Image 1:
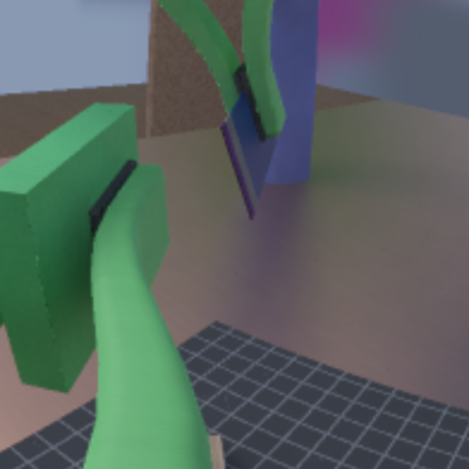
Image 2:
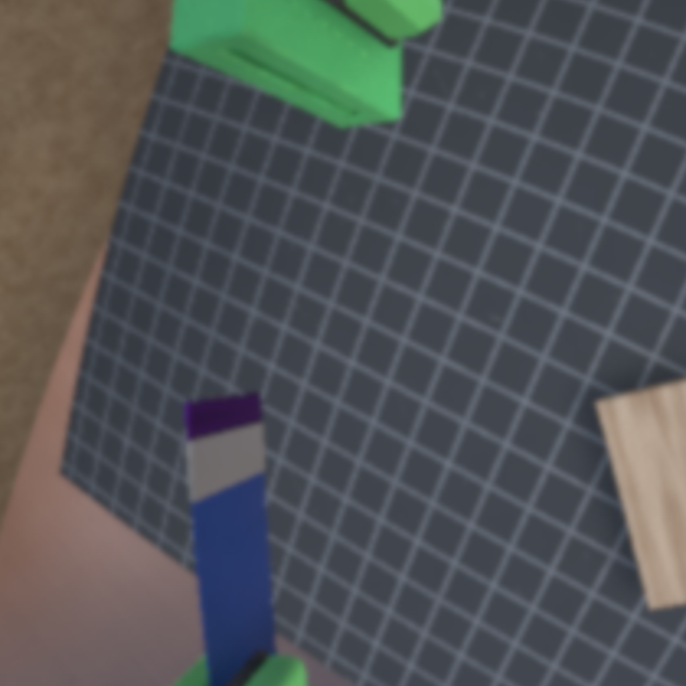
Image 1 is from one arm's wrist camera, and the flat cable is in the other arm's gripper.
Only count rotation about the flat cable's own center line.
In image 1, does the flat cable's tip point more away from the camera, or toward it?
toward
